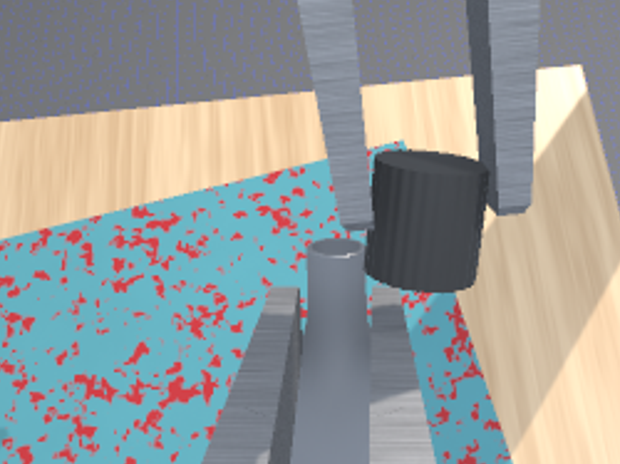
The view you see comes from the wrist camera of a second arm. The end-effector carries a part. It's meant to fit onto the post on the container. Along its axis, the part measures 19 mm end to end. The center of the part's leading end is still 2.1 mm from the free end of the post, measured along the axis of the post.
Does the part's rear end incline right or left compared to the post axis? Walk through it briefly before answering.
Leading end at (419, 272)
10 mm back along its center line: (426, 215)
If it were straight, that would be at (420, 215)
The difference has a component of 5.9 px right
At about 6.11 px/mm, that's 5.9 / 6.11 = 1.0 mm
Its rear end leans asin(1.0 / 10) = 6° that way, so its leading end points left
So: Right

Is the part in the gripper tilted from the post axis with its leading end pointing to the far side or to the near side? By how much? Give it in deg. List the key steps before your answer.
If it were straight, the part would be seen about 70° from end-on
It's seen about 71° from end-on
Its rear end leans 71 - 70 = 1° to the far side, so its leading end points to the near side
So: 1° to the near side

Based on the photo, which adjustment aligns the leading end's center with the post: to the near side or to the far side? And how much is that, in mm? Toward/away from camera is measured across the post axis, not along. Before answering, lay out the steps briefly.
Leading end at (419, 272), post at (336, 246)
Gap along the axis ≈ 2.1 mm
Pushed straight on, it lands at (419, 285)
Its miss has a component of 38.4 px to the near side
Scale that way ≈ 1.87 px/mm
Offset = 38.4 / 1.87 = 20.5 mm
So: 20.5 mm to the far side

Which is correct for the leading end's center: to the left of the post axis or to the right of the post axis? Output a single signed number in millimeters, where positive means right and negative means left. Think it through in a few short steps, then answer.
Leading end at (419, 272), post at (336, 246)
Gap along the axis ≈ 2.1 mm
Pushed straight on, it lands at (419, 285)
Its miss has a component of 82.7 px right
Scale that way ≈ 5.58 px/mm
Offset = 82.7 / 5.58 = 14.8 mm
So: +14.8
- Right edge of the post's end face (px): (366, 246)
